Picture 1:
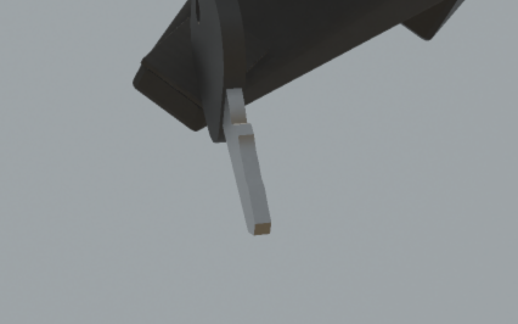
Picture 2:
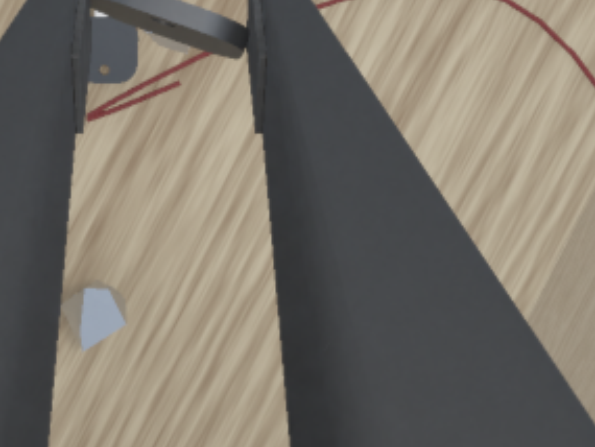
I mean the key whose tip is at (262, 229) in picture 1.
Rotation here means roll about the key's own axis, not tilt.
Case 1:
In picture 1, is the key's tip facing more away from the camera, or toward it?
toward
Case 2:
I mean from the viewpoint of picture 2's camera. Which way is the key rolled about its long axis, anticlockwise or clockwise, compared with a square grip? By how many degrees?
clockwise, 20°
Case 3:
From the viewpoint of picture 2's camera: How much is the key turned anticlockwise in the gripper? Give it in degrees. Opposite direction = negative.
-20
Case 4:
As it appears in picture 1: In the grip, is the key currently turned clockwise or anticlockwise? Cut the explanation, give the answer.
anticlockwise
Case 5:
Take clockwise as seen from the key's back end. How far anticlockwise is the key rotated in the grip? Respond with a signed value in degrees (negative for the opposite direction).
-20
